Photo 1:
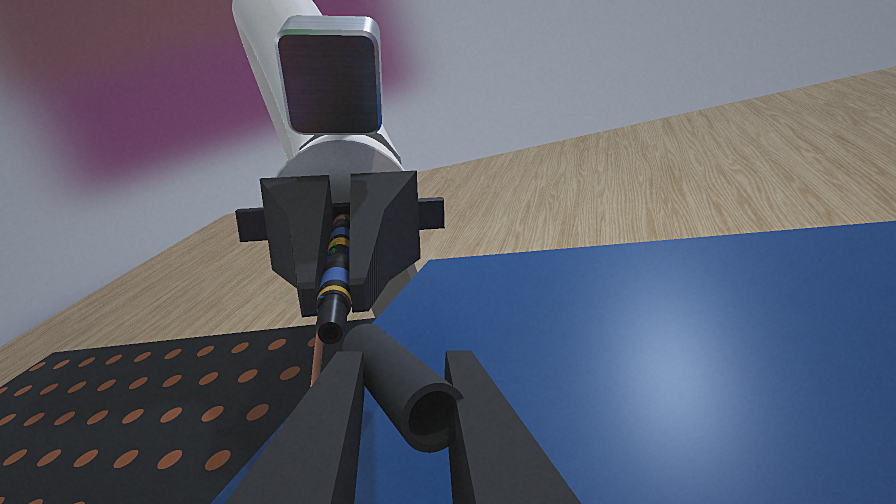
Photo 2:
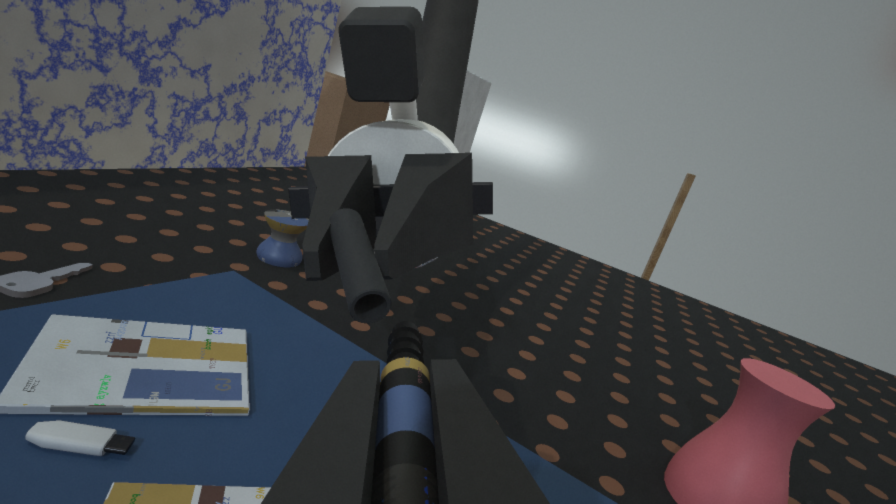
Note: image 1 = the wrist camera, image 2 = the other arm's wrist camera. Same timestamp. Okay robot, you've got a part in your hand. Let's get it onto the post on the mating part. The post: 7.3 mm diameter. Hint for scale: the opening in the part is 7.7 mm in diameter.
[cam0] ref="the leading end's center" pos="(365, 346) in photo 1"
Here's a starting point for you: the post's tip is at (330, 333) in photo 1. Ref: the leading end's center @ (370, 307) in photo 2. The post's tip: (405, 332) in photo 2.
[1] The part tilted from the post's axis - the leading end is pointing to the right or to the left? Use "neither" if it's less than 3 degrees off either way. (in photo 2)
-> right
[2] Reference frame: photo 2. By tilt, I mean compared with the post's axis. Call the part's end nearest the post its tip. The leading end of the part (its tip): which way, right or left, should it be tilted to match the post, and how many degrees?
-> Left, 15°
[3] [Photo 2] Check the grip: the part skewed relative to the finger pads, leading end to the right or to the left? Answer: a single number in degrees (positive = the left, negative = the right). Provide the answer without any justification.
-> -18
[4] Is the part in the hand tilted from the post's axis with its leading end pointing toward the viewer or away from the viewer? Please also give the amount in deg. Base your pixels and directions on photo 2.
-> 10 degrees away
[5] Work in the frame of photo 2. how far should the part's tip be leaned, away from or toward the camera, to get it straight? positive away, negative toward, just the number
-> -10°
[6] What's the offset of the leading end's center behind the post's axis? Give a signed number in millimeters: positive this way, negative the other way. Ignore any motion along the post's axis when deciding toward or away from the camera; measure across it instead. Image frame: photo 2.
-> -0.3
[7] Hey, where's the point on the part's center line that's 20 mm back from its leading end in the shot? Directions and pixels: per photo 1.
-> (391, 373)
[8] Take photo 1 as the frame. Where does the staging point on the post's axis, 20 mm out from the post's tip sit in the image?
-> (324, 377)
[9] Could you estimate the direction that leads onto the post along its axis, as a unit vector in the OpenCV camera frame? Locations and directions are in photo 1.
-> [-0.17, -0.28, 0.94]
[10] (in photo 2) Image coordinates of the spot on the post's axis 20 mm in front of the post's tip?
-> (405, 292)
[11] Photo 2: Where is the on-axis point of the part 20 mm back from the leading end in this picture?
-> (356, 261)
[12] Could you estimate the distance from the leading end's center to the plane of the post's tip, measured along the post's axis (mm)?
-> 10.2
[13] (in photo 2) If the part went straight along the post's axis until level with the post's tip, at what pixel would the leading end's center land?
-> (367, 329)
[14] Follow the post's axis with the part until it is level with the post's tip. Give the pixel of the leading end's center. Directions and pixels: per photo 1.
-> (364, 326)
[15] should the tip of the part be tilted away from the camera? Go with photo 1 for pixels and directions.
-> no
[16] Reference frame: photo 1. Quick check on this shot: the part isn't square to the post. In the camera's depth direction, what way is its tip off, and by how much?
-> Away from the camera, 13°
